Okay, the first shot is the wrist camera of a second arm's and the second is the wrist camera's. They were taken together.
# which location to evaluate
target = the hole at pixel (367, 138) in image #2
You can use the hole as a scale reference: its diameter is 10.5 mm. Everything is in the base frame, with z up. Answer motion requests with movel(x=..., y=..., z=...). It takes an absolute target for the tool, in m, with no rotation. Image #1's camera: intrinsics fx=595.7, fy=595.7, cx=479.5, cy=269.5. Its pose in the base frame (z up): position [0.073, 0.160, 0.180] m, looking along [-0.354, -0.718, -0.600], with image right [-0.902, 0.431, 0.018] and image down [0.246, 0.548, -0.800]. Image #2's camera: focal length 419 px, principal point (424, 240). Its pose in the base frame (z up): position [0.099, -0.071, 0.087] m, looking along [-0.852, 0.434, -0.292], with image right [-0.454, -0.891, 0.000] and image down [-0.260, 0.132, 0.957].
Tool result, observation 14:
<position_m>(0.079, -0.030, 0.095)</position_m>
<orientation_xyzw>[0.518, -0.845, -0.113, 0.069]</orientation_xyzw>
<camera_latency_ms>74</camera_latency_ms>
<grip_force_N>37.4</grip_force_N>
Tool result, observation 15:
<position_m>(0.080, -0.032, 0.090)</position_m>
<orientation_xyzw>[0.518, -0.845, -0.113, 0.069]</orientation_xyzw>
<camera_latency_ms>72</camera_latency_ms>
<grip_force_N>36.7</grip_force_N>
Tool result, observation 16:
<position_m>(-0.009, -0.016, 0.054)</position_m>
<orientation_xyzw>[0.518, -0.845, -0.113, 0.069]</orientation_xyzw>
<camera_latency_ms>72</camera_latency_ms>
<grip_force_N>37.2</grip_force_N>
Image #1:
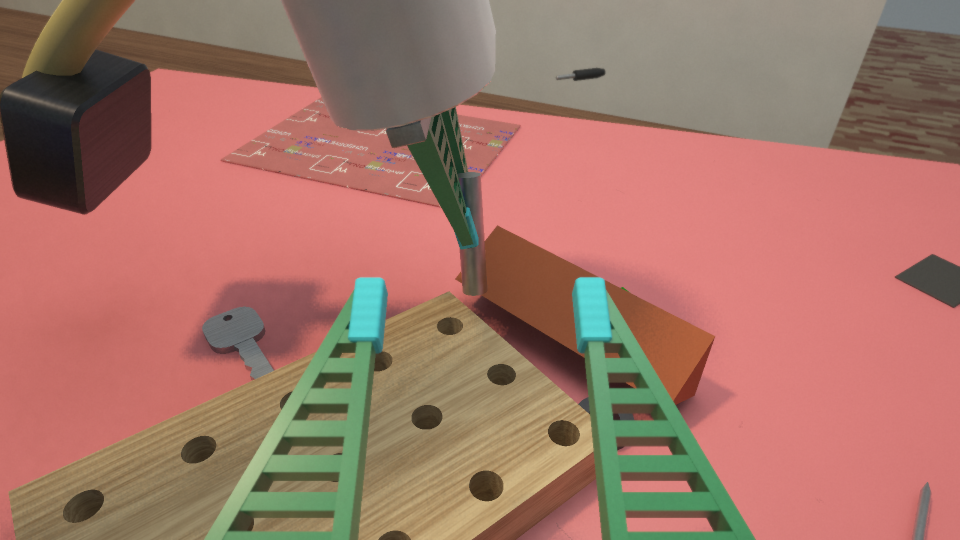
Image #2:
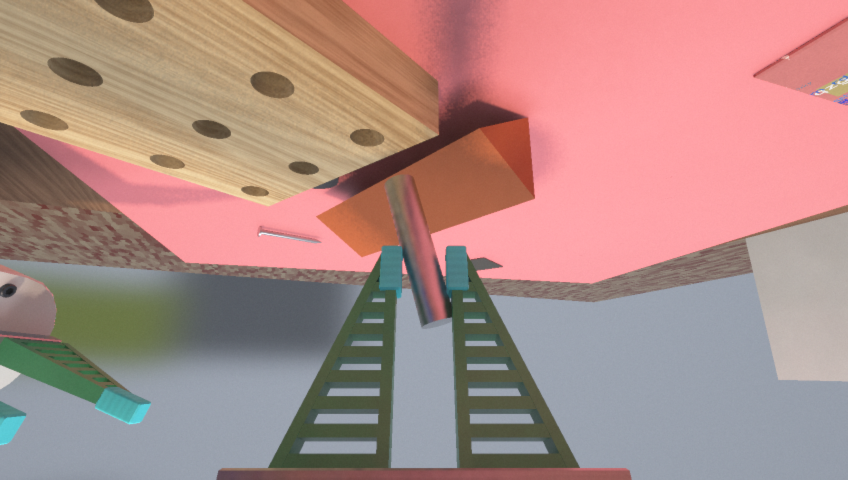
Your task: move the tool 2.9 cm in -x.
movel(x=-0.038, y=-0.016, z=0.054)
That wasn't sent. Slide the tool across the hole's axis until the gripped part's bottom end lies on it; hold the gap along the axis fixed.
movel(x=0.004, y=-0.012, z=0.054)
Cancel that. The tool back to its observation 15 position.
movel(x=0.080, y=-0.032, z=0.090)
